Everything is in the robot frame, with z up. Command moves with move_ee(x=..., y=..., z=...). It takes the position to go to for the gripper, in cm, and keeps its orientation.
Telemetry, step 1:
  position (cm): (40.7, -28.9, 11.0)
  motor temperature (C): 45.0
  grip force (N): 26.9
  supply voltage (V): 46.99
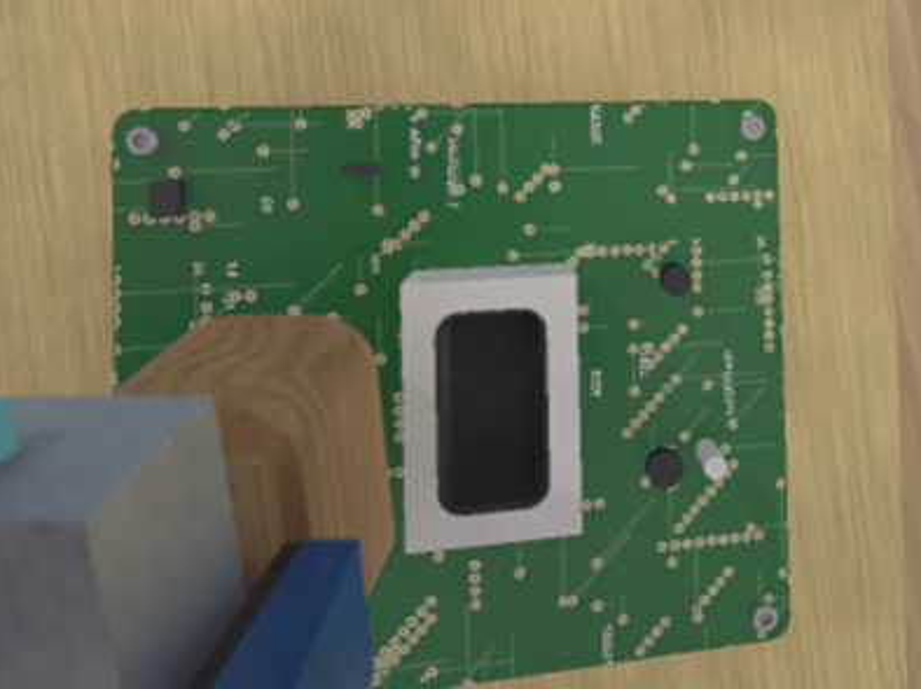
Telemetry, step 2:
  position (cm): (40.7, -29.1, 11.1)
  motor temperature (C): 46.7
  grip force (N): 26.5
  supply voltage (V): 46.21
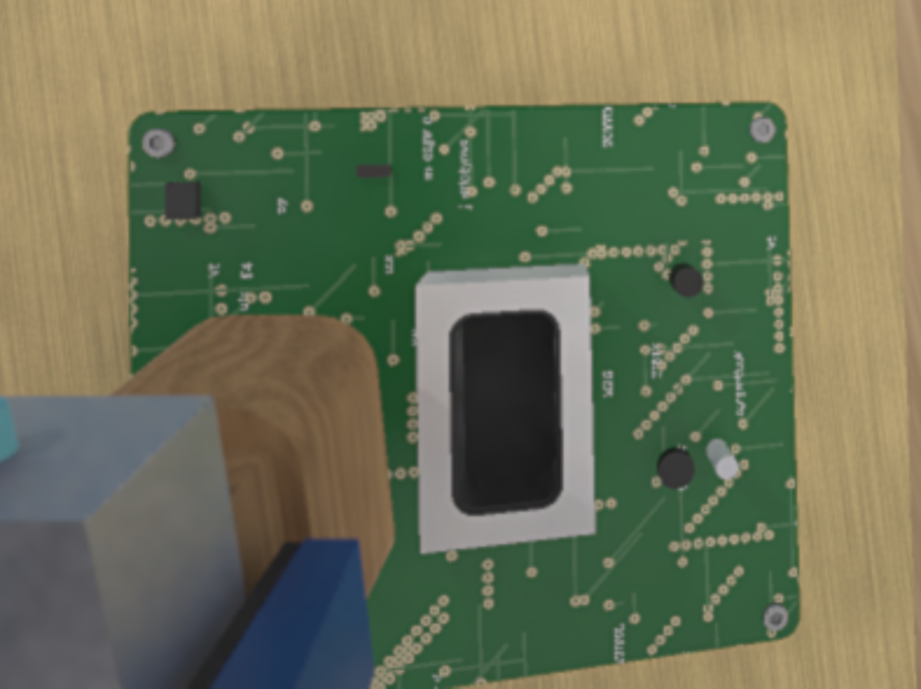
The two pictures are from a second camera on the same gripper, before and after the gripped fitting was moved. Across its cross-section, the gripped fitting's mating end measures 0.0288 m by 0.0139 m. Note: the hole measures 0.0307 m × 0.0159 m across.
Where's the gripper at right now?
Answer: (40.7, -29.1, 11.1)

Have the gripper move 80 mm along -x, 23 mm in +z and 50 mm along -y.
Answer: move_ee(x=32.7, y=-34.1, z=13.4)

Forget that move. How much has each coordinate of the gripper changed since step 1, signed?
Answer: (0.0, -0.2, 0.1)
